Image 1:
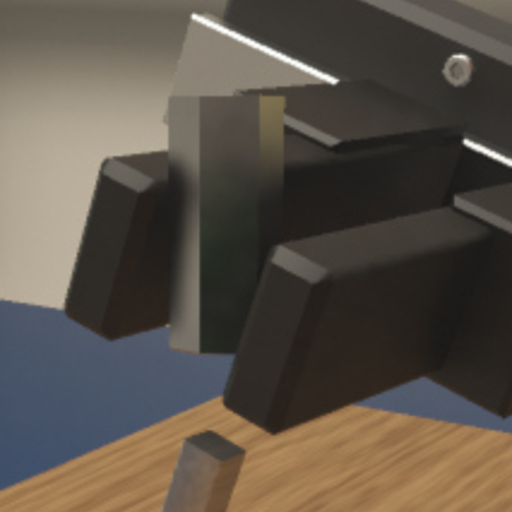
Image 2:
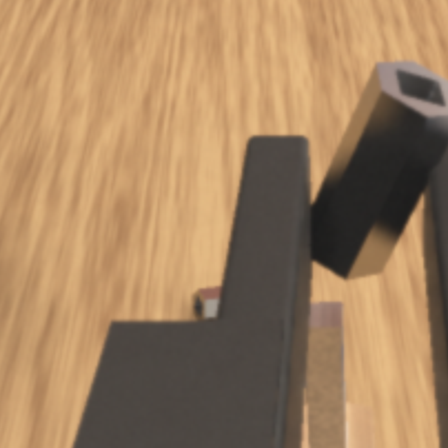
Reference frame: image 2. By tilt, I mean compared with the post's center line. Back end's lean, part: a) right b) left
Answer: a
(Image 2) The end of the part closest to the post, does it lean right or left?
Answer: It leans left.
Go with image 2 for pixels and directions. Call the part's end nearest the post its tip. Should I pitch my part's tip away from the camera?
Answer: No.
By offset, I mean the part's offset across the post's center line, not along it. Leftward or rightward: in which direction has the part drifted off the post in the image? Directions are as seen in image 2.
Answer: Rightward
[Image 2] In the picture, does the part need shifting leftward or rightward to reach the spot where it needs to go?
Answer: It needs shifting leftward.
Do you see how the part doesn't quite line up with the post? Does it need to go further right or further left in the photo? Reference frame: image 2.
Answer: It needs to go further left.
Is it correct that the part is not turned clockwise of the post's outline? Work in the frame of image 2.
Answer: Yes
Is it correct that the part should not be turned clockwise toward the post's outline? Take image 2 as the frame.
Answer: No
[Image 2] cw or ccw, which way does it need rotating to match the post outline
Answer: cw
